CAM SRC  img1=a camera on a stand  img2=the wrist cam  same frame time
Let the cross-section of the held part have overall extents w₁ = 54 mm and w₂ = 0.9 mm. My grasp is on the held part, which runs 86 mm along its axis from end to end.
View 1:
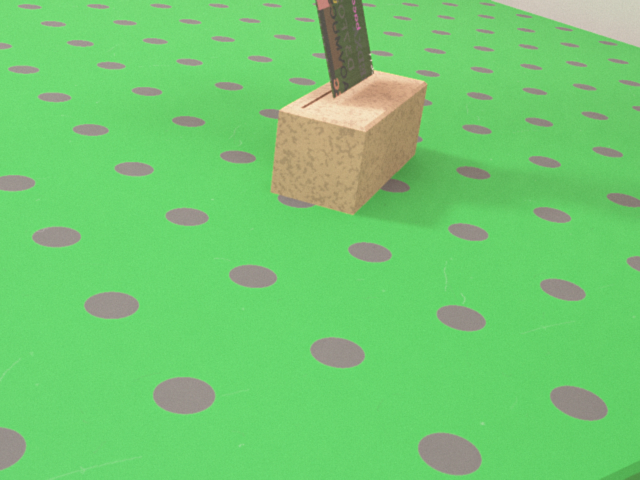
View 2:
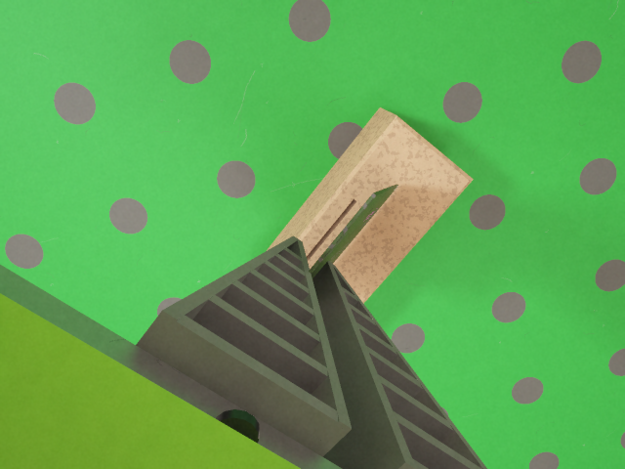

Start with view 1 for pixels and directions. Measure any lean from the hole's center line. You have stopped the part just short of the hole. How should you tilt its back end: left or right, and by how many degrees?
Right, 18°
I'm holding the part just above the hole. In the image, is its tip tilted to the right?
Yes
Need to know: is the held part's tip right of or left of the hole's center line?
right
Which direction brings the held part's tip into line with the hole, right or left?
left
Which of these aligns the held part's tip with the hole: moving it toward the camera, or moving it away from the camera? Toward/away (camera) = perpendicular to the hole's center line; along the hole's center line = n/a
toward
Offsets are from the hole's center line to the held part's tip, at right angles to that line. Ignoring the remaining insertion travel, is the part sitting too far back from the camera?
Yes.
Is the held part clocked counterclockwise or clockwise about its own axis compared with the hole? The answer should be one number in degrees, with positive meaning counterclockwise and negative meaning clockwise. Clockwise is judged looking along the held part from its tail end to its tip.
0
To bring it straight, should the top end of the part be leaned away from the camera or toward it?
Lean it 6 degrees toward the camera.
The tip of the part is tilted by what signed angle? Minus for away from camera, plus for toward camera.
+6°
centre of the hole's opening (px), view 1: (325, 94)
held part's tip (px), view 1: (354, 85)
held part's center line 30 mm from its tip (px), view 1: (343, 20)
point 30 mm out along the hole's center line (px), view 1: (334, 28)
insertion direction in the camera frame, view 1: [-0.12, 0.89, 0.43]
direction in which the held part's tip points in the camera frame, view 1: [0.19, 0.93, 0.32]
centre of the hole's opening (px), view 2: (312, 252)
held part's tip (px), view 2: (353, 238)
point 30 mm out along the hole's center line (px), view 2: (315, 284)
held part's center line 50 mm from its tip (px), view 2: (328, 259)
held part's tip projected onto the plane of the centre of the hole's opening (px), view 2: (352, 235)
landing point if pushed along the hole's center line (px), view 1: (354, 91)
